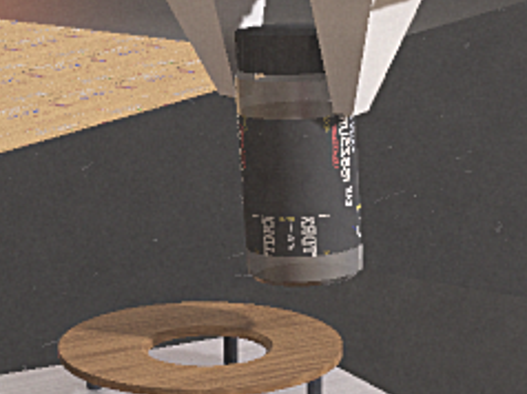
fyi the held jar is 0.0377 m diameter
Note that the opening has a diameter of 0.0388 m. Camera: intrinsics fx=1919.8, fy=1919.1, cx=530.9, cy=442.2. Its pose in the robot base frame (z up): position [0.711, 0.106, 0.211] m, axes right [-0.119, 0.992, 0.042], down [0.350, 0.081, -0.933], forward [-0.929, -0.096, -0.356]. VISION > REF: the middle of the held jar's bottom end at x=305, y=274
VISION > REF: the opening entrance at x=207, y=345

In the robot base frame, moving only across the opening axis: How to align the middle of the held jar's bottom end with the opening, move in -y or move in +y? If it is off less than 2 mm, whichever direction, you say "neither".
-y

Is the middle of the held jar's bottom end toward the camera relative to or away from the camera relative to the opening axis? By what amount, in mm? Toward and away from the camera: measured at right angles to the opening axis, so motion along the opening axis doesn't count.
Can't tell exactly from this view: probably between 4.0 mm away and 14.0 mm away. A closer look or another angle would help.

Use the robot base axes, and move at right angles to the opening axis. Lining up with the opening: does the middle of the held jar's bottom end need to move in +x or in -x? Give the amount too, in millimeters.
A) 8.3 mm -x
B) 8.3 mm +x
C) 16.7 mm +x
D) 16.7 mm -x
C

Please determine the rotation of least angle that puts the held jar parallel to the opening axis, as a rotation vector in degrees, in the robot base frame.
[-4, 2, 0]

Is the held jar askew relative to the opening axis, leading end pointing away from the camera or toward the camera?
toward

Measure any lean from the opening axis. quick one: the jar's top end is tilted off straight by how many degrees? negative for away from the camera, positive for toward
-3°

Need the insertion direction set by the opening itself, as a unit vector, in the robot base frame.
[0.00, 0.00, -1.00]

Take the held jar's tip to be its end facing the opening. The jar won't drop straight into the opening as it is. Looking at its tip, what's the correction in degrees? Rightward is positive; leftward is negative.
-3°

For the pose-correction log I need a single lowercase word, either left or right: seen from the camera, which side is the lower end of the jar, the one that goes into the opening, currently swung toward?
right
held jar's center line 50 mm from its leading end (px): x=296, y=122
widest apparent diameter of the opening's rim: 119 px
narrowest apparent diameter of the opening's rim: 37 px
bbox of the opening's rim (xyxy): [147, 327, 266, 363]
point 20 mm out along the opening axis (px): x=206, y=286
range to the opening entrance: 63.9 cm
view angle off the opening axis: 72 degrees
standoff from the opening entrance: 21.7 mm
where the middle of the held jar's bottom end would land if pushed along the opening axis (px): x=305, y=336
